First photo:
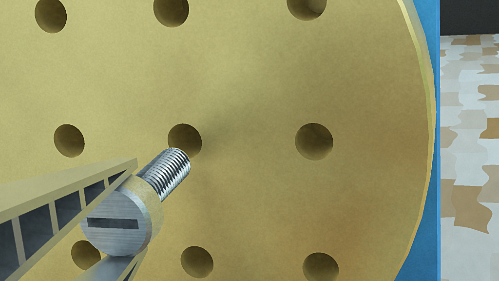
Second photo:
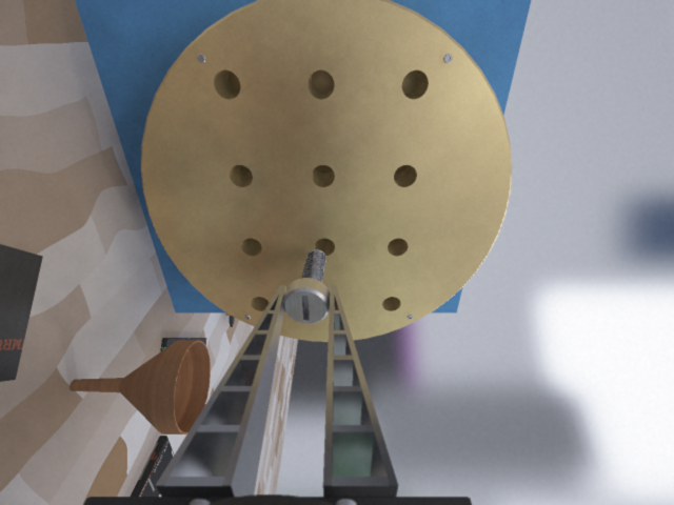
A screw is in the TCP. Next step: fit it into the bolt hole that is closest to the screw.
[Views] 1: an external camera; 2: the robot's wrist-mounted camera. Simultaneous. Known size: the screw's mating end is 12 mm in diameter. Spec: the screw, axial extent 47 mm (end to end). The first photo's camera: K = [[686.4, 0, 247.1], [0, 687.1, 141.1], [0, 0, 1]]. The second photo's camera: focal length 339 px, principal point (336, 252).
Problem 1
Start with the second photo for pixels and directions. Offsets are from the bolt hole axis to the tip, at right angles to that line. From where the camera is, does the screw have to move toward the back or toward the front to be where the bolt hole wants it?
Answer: front
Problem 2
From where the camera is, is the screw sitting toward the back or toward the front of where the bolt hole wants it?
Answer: back
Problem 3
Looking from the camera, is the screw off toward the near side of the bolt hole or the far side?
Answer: Far side
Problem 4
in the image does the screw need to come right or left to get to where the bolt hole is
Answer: right
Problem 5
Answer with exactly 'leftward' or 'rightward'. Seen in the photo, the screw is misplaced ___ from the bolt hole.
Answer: leftward
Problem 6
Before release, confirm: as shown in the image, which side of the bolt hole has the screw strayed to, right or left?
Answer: Left
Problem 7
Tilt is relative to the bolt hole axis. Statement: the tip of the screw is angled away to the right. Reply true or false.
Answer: true
